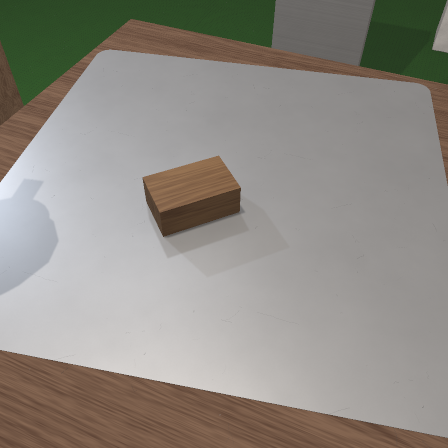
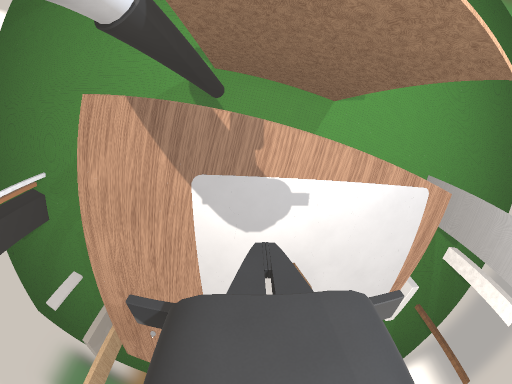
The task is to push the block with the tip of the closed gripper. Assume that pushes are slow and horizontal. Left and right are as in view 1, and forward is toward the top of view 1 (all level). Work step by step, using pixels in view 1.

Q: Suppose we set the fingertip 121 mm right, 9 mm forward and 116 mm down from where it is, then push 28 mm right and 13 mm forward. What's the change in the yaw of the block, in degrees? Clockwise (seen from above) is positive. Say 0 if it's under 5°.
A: Center of mass: [191, 194]
Path: [123, 210] to [159, 199]
The line of the push goes through the center of mass.
That leaves almost no lever to turn it.
Answer: 0
